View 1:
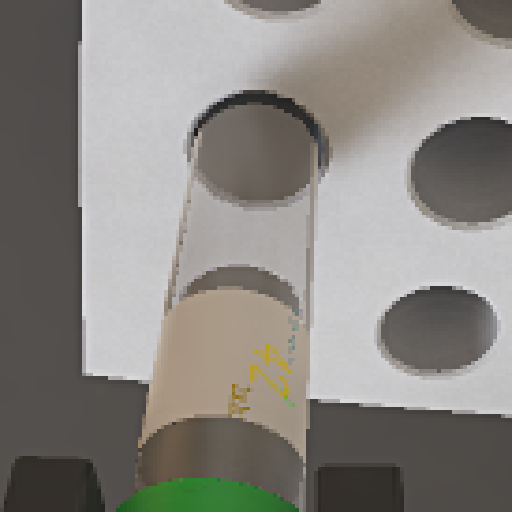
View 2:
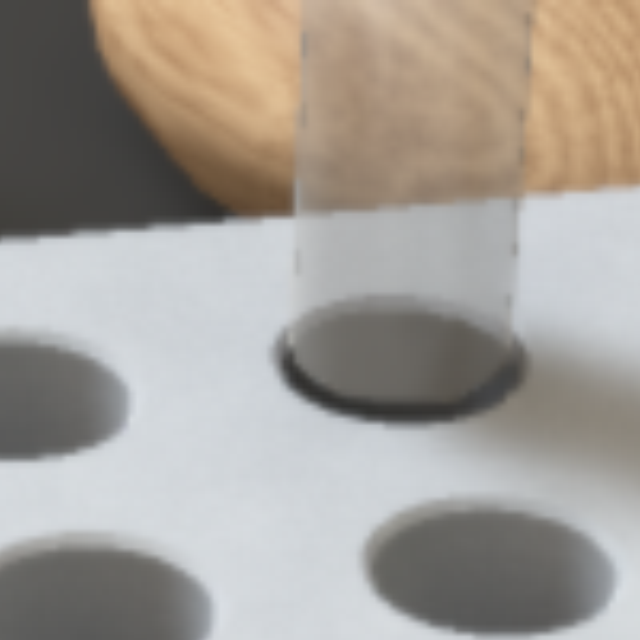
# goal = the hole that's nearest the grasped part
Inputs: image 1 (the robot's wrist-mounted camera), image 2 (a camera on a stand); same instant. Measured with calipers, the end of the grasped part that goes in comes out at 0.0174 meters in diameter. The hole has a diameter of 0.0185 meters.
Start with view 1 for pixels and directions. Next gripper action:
It's lined up and straight, so guide it straight in.
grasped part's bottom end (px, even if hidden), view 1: (256, 152)
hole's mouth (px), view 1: (257, 151)
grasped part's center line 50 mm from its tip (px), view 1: (225, 426)
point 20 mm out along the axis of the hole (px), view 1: (246, 245)
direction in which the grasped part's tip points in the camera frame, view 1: [0.00, -0.56, 0.83]
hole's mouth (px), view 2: (400, 358)
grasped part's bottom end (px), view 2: (399, 355)
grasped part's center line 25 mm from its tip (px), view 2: (415, 60)
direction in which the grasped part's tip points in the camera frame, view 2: [-0.01, 0.73, 0.68]
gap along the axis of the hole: 0.2 mm
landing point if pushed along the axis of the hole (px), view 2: (398, 357)
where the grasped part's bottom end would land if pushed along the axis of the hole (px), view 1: (256, 152)
